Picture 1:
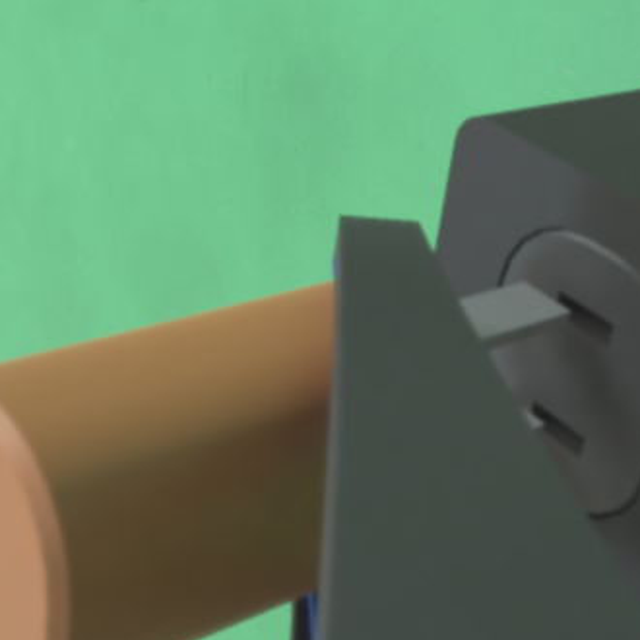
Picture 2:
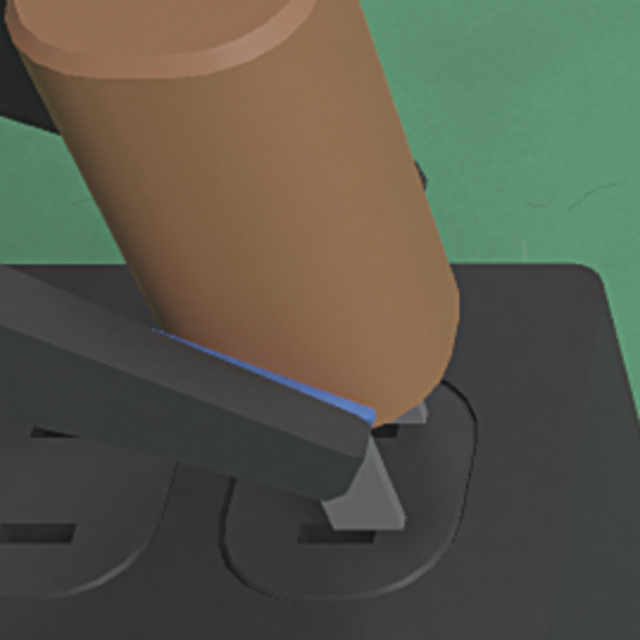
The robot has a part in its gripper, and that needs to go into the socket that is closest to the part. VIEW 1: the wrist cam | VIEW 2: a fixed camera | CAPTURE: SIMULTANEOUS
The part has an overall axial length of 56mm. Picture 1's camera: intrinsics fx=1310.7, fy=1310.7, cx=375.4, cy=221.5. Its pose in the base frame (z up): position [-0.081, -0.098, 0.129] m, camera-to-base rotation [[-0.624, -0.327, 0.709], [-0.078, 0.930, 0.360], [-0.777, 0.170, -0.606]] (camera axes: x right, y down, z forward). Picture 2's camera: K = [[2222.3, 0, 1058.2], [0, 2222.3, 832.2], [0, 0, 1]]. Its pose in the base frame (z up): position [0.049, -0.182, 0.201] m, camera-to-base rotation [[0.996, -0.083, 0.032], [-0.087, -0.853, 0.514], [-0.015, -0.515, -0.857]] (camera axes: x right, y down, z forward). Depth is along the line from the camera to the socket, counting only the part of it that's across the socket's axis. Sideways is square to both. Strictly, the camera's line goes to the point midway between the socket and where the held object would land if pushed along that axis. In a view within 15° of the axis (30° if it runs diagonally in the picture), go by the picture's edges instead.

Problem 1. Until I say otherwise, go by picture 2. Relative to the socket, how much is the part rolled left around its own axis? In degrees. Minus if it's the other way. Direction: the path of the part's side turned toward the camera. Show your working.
Across its leading end, its midline runs from (349, 472) to (416, 472)
Matched to the socket, that would run from (349, 472) to (416, 472)
So it's rolled about 0°
Final answer: 0
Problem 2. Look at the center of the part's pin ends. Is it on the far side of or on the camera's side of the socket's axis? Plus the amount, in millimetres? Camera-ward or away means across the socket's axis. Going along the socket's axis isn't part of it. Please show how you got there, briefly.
Picture 2: leading end at (382, 472), socket at (349, 480)
Picture 1: leading end at (535, 358), socket at (569, 374)
Let g be the gap along the axis, d the offset away from picture 2's camera, and s the offset to the right in picture 2
s ≈ 3.1 mm
In picture 2 it looks -0.4 mm out along the axis: 0.69 g + 0.73 d - 0.01 s = -0.4
In picture 1 it looks -2.6 mm across the axis (down is positive): 0.96 d - 0.29 s = -2.6
Solving: g = 1.3 mm, d = -1.8 mm
Final answer: Camera's side, 1.8 mm
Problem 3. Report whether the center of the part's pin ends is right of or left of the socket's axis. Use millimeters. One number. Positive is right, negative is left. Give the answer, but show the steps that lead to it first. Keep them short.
Leading end at (382, 472), socket at (349, 480)
Gap along the axis ≈ 1.3 mm
Pushed straight in, it lands at (386, 481)
Its miss has a component of 34.0 px right
Scale that way ≈ 10.94 px/mm
Offset = 34.0 / 10.94 = 3.1 mm
Final answer: 3.1
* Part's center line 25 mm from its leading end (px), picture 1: (330, 426)
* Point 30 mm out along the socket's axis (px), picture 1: (319, 462)
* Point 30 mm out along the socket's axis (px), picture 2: (243, 242)
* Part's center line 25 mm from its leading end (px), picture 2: (300, 276)
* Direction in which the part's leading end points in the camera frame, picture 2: [0.02, 0.52, 0.86]
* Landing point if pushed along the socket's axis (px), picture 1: (544, 355)
